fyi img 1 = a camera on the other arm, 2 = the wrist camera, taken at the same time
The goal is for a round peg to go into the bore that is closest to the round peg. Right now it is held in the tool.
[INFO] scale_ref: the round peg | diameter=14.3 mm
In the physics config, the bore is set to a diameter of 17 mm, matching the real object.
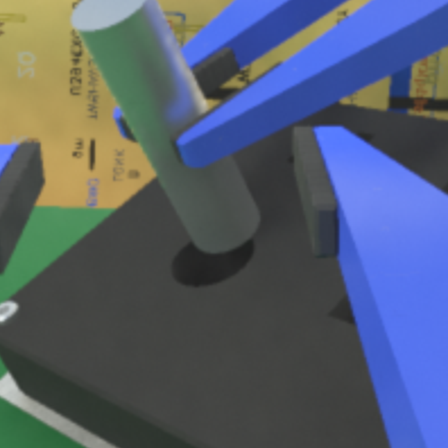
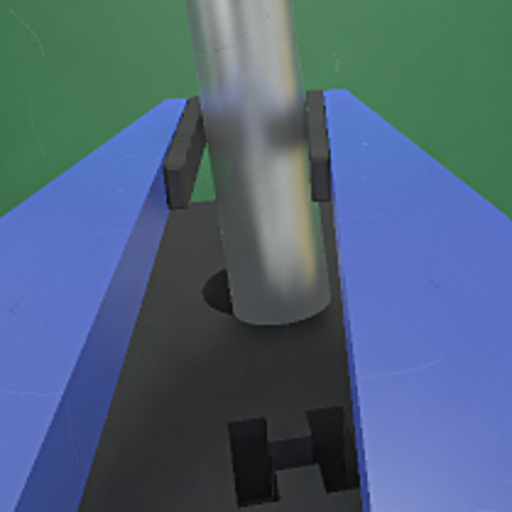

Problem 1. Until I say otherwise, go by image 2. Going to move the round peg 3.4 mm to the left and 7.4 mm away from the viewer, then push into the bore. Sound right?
No. Tilt the round peg's tail end 3.6 degrees to the right and 7.5 degrees toward the viewer, pivoting on its leading end. Then make that move, and slide it straight in.
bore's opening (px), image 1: [212, 257]
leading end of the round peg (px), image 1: [226, 226]
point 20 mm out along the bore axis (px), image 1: [178, 173]
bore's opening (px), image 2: [257, 287]
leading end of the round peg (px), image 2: [282, 303]
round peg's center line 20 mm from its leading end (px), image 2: [263, 170]
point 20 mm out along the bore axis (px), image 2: [247, 165]
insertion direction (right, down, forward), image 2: [0.05, 0.93, 0.36]
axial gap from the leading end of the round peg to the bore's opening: 1.2 mm
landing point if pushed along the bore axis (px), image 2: [282, 310]
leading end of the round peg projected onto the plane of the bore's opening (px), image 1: [227, 230]

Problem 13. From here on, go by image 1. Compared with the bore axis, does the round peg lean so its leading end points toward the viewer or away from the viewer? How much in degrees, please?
6.9 degrees away

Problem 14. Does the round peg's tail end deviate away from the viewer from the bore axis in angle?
no
